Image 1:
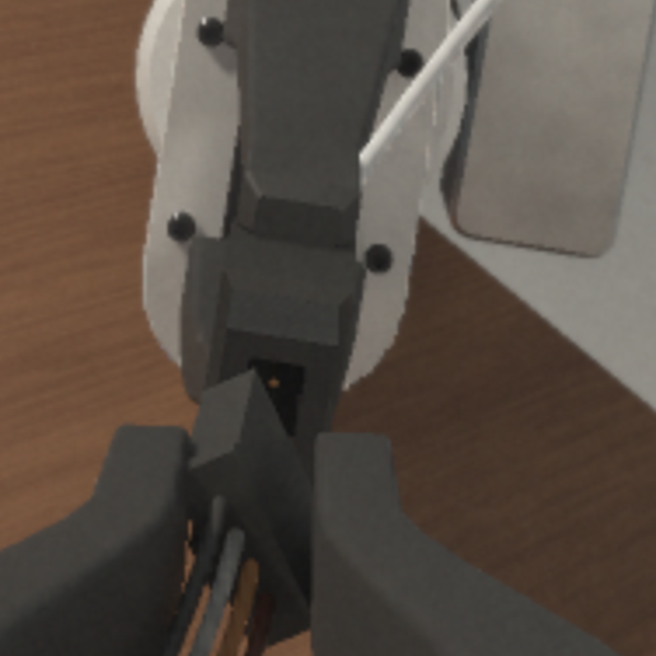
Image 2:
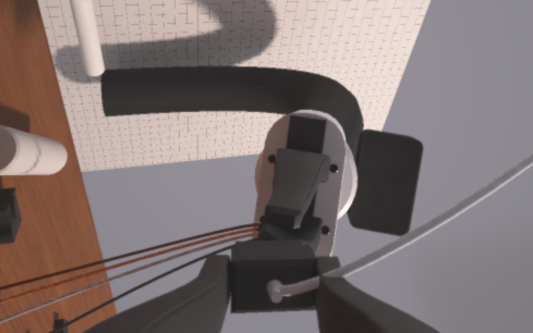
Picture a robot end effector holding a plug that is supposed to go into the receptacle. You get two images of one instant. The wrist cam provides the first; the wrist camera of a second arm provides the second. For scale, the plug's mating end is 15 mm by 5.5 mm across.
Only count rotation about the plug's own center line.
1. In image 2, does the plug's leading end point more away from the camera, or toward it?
Toward
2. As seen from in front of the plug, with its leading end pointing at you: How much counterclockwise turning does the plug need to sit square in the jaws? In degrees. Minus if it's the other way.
27
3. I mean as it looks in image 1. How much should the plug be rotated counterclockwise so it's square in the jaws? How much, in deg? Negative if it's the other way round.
-27
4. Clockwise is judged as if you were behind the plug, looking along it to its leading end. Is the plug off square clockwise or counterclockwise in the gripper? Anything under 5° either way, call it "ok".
Counterclockwise
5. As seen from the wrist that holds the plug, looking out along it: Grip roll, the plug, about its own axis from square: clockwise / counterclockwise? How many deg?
27° counterclockwise
